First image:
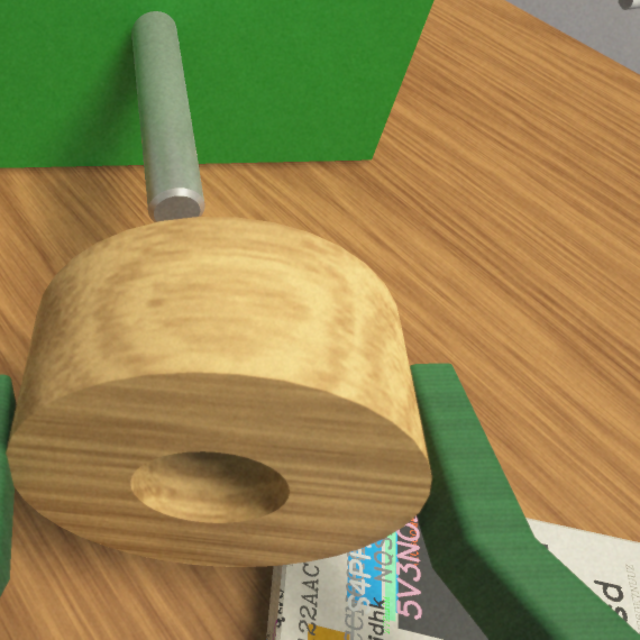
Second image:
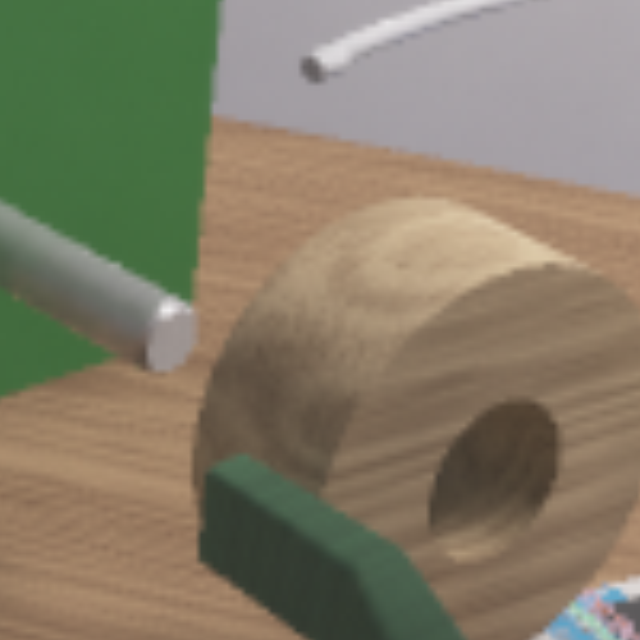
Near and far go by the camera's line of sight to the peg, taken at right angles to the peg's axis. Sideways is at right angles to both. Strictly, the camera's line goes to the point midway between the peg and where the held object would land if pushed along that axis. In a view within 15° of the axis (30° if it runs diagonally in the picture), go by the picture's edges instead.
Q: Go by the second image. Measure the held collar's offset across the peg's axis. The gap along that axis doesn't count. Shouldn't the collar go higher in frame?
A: No
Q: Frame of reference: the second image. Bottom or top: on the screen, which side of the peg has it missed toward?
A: top
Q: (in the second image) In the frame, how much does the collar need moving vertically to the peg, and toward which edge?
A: 4.8 mm, toward the bottom edge
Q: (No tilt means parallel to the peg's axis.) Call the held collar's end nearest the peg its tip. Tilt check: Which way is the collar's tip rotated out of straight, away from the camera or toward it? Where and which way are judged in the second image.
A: The tip is rotated 8° away from the camera.
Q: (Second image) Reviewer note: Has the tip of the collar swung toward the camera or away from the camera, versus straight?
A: The tip has swung 8° away from the camera.
